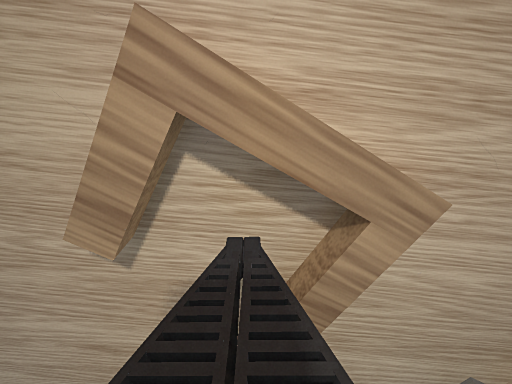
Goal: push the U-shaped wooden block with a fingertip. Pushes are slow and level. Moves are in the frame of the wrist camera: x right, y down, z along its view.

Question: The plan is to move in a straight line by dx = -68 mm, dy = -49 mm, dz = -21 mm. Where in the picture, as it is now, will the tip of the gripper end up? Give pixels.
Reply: (88, 143)

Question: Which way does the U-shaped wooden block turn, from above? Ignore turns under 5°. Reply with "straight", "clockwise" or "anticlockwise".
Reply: clockwise
